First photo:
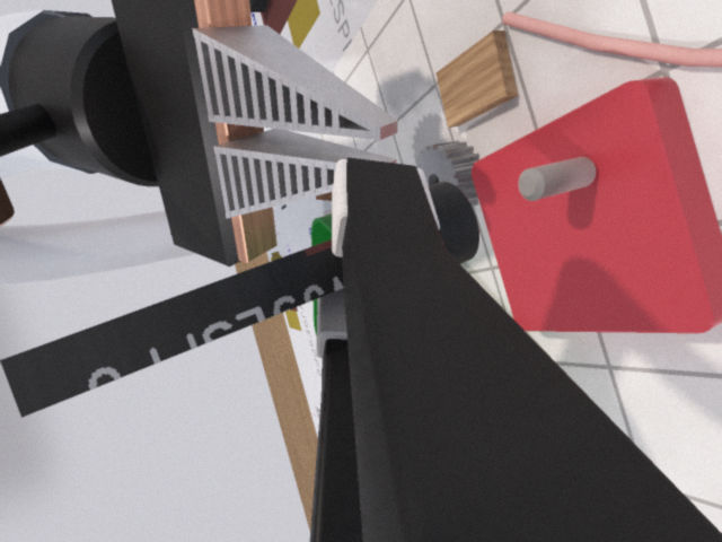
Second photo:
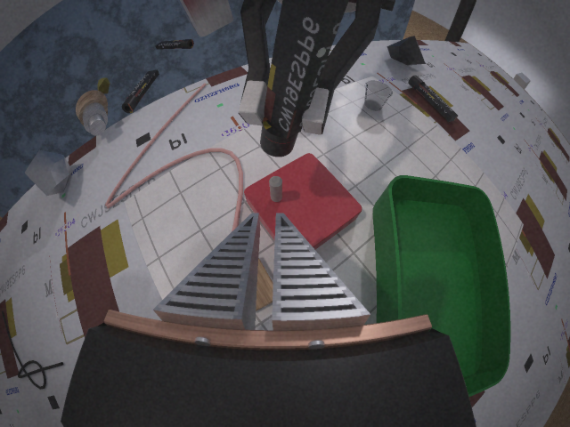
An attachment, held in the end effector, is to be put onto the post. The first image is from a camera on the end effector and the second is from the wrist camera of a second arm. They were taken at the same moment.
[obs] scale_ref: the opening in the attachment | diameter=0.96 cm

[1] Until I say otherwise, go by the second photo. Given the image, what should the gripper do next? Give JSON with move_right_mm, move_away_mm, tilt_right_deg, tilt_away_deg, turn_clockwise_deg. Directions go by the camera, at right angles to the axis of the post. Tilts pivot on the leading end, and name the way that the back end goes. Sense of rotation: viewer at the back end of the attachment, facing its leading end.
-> {"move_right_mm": -1.7, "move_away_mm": -5.5, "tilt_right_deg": -9, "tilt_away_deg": 5, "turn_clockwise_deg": 0}

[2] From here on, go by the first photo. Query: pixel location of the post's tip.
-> (526, 185)

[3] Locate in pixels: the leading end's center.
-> (453, 221)

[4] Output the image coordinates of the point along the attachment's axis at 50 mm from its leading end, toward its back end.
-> (249, 300)

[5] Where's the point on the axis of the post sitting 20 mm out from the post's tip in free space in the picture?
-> (471, 199)

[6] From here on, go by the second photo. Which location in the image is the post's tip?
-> (275, 180)

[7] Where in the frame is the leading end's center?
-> (277, 143)

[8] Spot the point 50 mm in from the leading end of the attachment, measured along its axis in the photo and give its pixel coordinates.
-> (294, 73)

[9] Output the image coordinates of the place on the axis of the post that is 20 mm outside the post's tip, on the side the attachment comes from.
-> (274, 161)

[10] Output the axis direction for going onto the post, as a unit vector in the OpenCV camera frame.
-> [-0.02, 0.44, 0.90]

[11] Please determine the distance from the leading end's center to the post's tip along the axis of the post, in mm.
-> 30.4 mm

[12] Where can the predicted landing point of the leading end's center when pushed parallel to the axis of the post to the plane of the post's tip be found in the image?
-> (277, 173)

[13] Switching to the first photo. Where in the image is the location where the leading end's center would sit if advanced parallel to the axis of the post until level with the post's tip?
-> (542, 197)

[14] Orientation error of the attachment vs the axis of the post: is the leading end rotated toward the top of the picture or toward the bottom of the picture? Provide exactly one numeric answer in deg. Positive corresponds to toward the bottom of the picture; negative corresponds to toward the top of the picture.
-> -5

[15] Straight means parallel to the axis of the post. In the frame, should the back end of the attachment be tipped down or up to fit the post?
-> up
